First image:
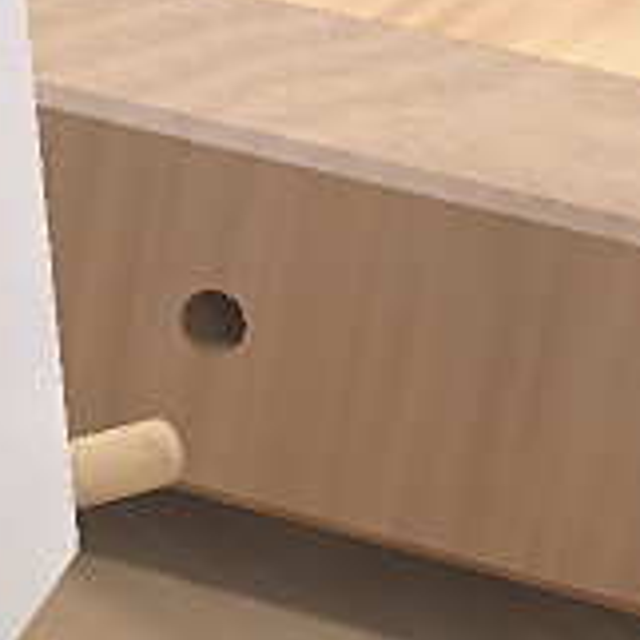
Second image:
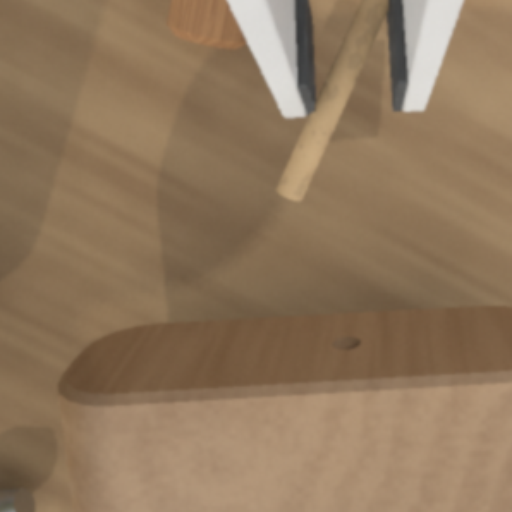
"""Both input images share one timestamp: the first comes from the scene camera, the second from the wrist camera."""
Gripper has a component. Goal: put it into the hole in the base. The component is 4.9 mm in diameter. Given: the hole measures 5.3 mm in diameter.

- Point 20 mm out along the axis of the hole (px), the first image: (103,403)
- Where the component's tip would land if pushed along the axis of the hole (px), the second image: (299,349)
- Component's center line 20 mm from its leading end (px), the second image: (335,92)
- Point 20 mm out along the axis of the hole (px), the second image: (340,240)
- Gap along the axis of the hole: 29 mm
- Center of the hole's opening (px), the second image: (346,343)
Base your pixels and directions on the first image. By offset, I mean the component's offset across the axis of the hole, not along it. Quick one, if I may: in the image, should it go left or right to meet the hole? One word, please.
left
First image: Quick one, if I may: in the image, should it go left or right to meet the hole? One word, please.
left
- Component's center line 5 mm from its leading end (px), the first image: (104,466)
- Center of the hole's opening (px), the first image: (213,322)
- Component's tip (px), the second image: (288,195)
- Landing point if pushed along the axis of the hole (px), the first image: (320,329)
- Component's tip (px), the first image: (160,452)
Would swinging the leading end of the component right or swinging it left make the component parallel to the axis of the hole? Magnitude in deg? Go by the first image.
Left, 27°
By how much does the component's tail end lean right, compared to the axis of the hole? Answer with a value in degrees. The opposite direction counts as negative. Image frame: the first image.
-27
